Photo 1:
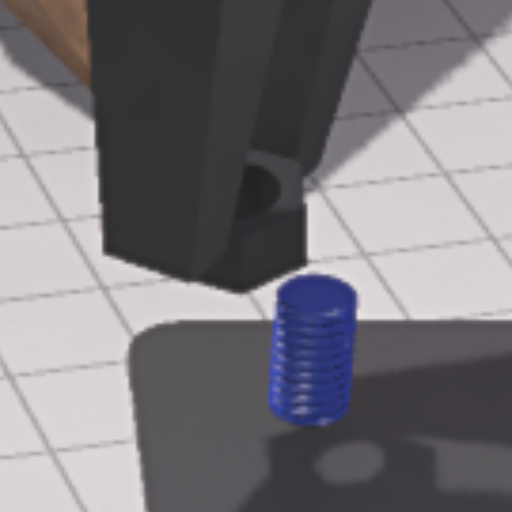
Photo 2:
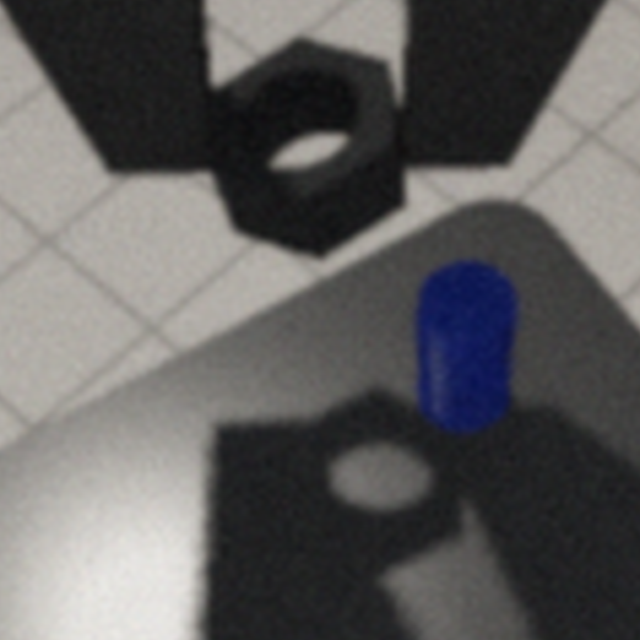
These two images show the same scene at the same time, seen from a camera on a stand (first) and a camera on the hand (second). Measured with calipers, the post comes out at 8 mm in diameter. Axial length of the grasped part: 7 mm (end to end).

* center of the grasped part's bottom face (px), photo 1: (235, 248)
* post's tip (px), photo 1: (317, 292)
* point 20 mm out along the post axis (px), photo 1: (331, 108)
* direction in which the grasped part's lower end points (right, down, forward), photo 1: [0.06, 0.74, 0.67]
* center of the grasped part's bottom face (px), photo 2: (319, 182)
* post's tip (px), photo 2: (467, 299)
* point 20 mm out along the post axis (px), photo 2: (476, 110)
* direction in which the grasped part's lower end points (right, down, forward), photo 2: [0.20, 0.39, 0.90]
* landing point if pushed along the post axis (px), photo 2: (325, 262)
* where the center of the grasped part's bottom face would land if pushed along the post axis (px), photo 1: (229, 332)
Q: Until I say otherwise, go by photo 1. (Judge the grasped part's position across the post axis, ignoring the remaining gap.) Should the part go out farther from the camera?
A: Yes
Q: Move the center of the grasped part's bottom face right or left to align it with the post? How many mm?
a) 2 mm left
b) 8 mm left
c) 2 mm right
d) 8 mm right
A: d
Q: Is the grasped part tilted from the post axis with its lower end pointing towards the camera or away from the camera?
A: away
